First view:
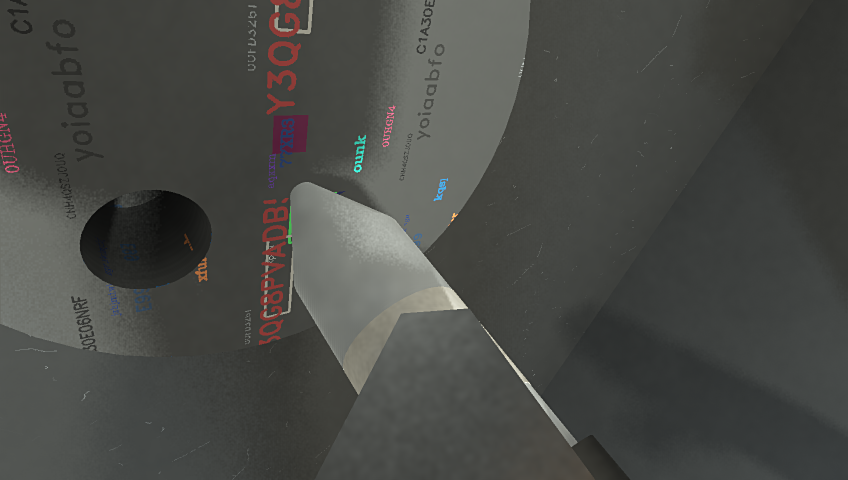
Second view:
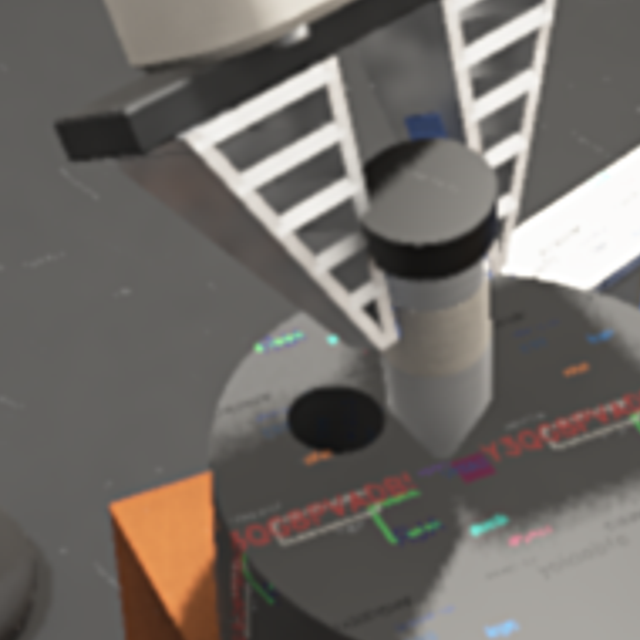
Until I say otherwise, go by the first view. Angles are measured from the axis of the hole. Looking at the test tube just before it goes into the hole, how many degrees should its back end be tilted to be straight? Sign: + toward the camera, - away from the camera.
+11°
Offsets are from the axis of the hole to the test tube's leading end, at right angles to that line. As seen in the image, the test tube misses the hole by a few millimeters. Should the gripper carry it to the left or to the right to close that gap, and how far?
To the left, 24 mm
